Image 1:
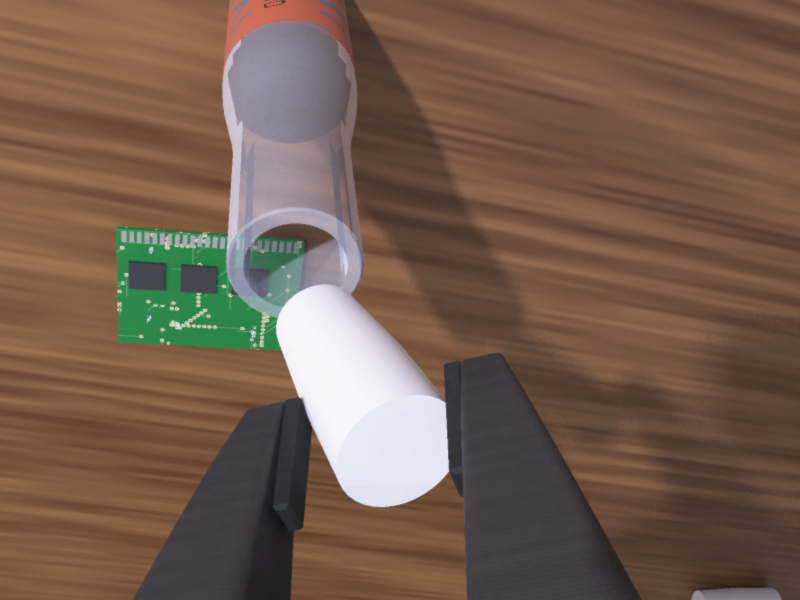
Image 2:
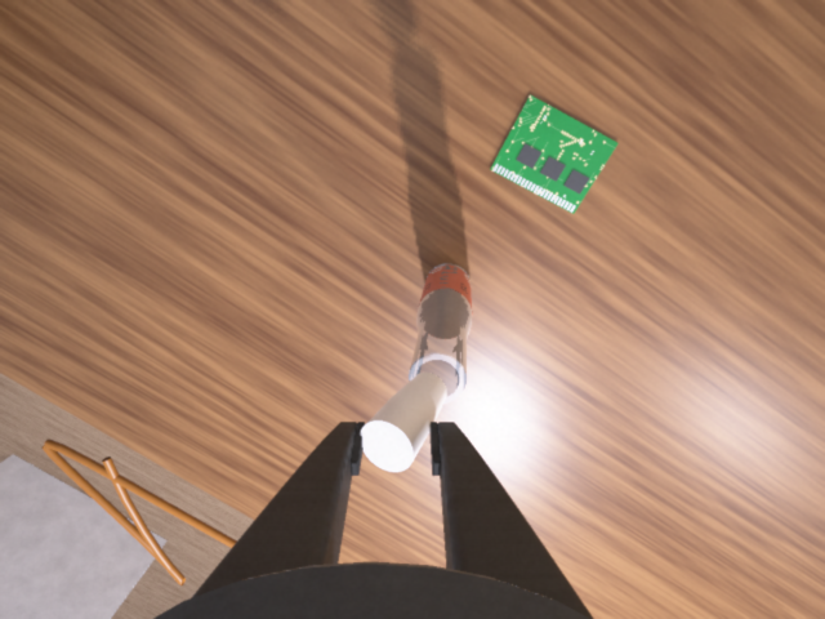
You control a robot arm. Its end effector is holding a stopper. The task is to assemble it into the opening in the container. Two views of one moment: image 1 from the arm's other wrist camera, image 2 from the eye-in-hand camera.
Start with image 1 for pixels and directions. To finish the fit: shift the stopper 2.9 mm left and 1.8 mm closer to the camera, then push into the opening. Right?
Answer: Not yet. Tilt the stopper's rear end 16 degrees left and 7 degrees farther from the camera, pivoting on its tip. Then make that move, and slide it straight in.
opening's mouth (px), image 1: [295, 267]
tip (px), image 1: [318, 323]
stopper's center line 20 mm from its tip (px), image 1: [367, 400]
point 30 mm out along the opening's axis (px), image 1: [300, 404]
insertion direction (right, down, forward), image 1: [-0.10, -0.60, 0.79]
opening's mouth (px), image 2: [437, 379]
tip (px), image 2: [429, 389]
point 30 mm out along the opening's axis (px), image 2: [431, 430]
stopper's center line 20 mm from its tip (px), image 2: [403, 423]
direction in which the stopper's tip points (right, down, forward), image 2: [0.40, -0.34, 0.85]
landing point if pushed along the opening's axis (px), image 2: [431, 372]
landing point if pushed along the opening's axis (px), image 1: [315, 276]
